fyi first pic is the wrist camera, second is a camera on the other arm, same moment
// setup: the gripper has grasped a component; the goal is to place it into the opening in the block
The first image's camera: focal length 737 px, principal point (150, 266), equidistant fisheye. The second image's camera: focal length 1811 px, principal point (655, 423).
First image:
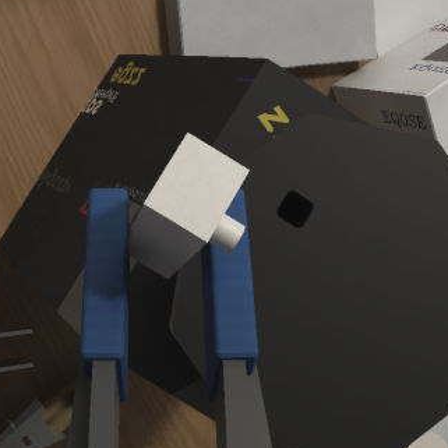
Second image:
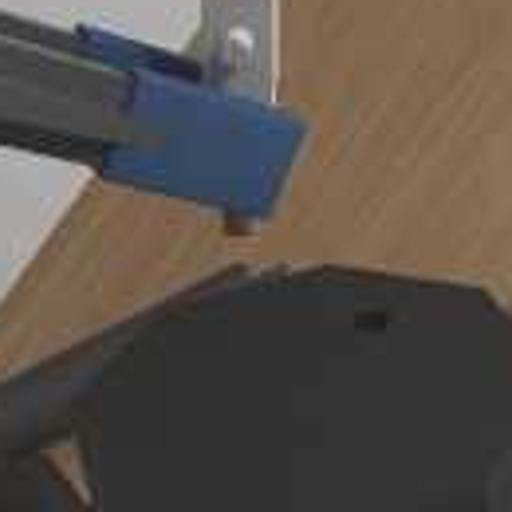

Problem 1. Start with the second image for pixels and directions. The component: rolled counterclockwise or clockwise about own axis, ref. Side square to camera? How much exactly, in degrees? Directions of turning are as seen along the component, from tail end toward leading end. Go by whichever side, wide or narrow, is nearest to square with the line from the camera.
Hard to tell from this view: somewhere between 19.0 degrees clockwise and 35.0 degrees counterclockwise. I'd look again from closer, or from another side.

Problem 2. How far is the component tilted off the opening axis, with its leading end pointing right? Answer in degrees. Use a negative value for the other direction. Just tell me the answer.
-9.3

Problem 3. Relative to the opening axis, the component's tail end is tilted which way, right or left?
Right

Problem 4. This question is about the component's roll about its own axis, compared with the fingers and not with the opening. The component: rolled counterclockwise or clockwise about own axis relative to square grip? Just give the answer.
Clockwise

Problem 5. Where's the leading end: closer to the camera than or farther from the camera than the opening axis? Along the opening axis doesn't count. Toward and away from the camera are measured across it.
Farther

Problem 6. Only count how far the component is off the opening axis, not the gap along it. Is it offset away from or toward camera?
Away

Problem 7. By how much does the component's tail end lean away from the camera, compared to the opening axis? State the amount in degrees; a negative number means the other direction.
-2.8

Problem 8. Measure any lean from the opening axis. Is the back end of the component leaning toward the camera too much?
Yes
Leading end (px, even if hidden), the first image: (154, 248)
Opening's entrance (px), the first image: (295, 209)
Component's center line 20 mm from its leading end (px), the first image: (168, 229)
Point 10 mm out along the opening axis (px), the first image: (305, 205)
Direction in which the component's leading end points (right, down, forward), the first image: [-0.11, 0.14, 0.98]
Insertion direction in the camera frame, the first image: [0.00, 0.01, 1.00]
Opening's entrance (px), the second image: (369, 320)
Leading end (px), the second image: (238, 228)
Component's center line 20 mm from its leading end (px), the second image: (239, 122)
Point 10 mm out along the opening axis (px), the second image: (362, 268)
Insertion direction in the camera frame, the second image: [0.03, 0.81, 0.59]
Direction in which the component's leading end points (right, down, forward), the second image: [-0.14, 0.79, 0.59]
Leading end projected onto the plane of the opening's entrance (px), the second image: (245, 266)
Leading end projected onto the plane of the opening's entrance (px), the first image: (154, 250)

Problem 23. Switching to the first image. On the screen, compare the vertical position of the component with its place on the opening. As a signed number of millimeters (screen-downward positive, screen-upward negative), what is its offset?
+8.2 mm

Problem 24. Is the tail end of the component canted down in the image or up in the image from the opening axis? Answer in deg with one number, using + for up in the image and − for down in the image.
7.5

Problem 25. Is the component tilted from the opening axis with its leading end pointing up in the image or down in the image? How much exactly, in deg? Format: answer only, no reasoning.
7.5 degrees down
